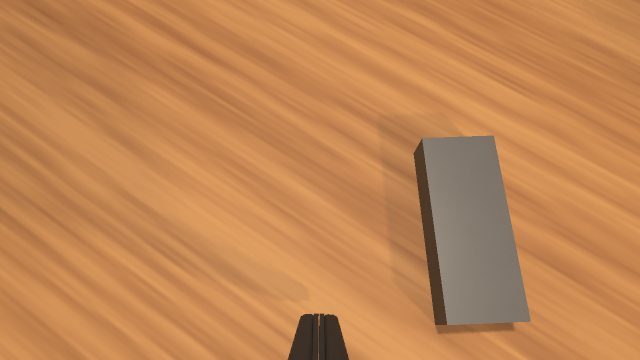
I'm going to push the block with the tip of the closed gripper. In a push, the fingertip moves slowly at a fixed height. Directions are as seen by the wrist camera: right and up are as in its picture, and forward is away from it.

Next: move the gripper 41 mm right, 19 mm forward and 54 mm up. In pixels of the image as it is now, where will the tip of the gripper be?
(429, 155)

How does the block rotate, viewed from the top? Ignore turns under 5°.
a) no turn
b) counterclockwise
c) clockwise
c

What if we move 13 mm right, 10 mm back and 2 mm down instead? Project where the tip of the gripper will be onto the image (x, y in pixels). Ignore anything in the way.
(362, 337)

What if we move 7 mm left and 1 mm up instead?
(297, 315)
